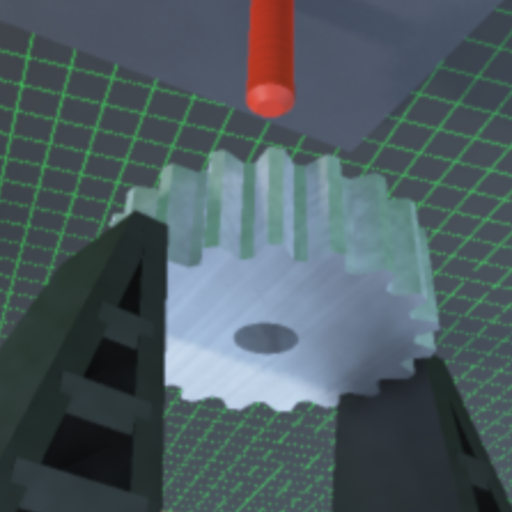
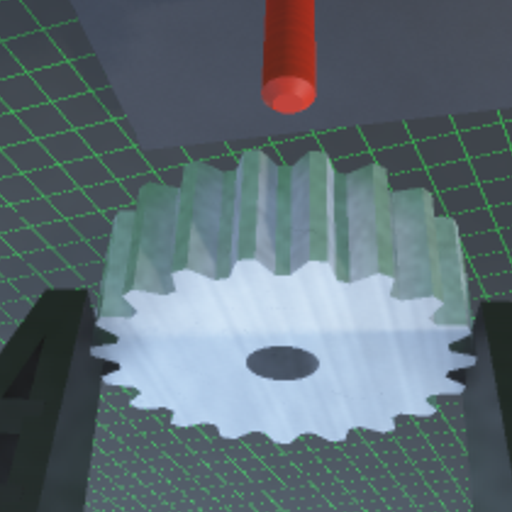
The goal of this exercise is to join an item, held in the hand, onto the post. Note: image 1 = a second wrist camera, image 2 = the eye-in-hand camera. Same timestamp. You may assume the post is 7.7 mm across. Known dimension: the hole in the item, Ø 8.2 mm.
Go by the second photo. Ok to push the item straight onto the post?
Yes. It's lined up and straight, so guide it straight on.

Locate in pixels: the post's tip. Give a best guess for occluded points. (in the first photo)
(270, 108)

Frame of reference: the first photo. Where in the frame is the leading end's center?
(267, 246)

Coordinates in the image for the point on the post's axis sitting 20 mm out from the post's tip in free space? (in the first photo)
(268, 215)

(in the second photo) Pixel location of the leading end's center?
(284, 259)

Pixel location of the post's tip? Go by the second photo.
(288, 103)

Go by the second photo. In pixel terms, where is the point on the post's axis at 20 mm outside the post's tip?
(285, 224)

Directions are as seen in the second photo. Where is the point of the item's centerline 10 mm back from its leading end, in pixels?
(283, 336)

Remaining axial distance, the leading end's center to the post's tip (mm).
25.0 mm

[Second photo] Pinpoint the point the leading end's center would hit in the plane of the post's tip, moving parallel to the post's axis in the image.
(288, 103)

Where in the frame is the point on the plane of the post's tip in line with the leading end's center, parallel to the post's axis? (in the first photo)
(270, 108)
